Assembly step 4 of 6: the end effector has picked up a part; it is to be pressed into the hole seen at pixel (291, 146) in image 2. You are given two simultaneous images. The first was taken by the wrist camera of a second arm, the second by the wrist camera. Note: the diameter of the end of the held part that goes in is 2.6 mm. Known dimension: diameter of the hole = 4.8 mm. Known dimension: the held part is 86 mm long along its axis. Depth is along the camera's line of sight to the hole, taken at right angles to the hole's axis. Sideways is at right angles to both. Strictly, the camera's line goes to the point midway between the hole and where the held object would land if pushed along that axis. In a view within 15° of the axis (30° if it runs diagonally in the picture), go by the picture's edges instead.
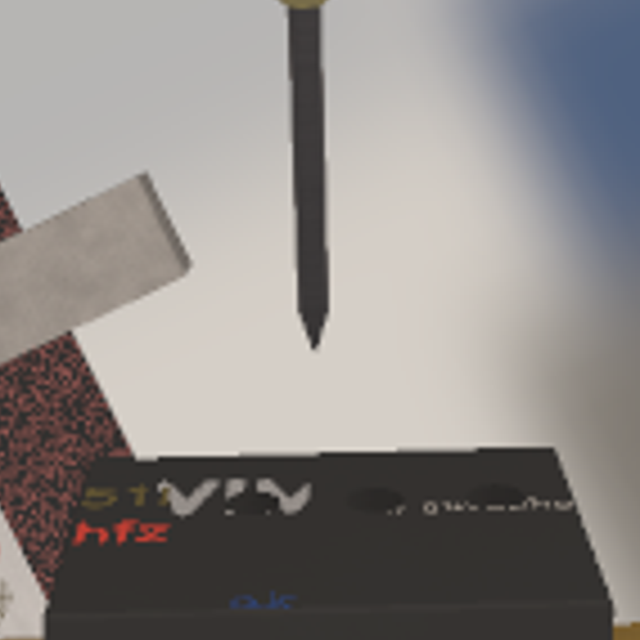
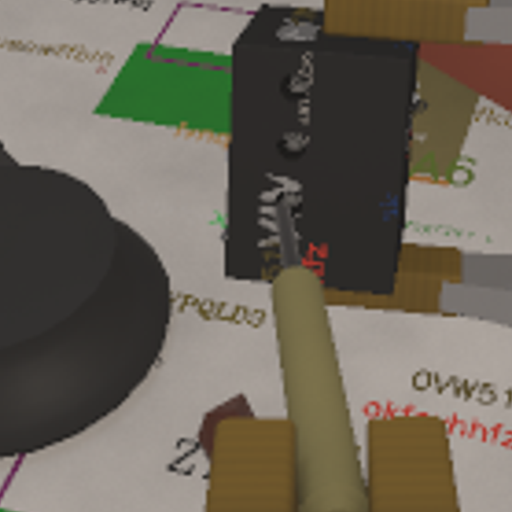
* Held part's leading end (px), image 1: [314, 349]
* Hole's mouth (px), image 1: [373, 499]
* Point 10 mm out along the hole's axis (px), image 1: [371, 389]
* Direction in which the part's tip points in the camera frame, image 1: [0.04, 0.88, 0.47]
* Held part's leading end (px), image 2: [280, 202]
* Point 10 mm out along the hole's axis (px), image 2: [282, 166]
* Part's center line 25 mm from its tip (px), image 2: [292, 268]
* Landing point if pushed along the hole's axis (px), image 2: [293, 172]
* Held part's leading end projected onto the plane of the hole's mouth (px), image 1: [319, 504]
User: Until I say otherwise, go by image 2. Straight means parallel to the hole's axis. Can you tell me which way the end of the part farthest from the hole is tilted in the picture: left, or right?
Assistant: Right
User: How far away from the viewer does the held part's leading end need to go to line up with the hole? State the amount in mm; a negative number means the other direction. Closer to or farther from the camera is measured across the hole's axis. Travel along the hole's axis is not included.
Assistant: -4.1
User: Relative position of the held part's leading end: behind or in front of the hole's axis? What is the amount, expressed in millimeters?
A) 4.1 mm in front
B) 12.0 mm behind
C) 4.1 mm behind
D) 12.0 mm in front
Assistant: C
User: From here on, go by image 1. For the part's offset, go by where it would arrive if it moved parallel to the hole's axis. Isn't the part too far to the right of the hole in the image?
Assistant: No
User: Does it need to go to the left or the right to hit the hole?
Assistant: right
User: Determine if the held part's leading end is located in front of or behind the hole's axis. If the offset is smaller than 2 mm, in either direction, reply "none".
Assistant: none
